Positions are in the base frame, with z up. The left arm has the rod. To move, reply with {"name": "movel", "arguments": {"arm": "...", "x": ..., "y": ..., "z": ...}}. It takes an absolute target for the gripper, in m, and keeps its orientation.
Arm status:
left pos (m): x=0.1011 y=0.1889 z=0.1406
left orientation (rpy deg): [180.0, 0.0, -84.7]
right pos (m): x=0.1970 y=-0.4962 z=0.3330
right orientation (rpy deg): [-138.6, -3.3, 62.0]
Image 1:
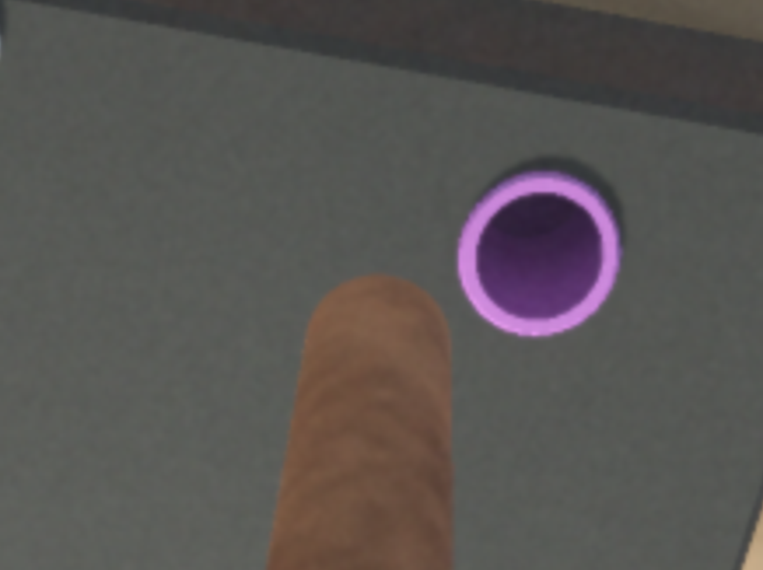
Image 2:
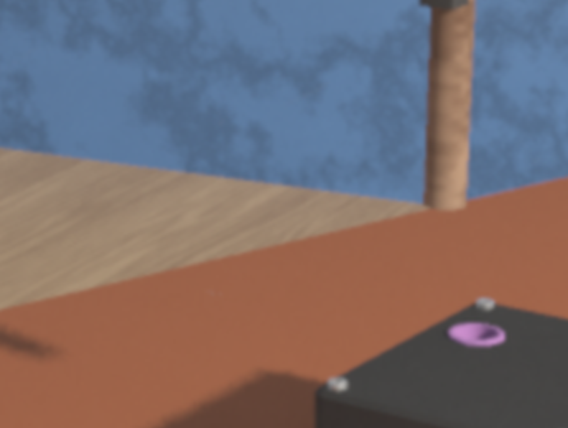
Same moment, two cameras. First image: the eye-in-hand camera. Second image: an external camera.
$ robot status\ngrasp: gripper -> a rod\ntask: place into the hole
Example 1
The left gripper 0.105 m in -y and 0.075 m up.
{"name": "movel", "arguments": {"arm": "left", "x": 0.1011, "y": 0.0839, "z": 0.2156}}
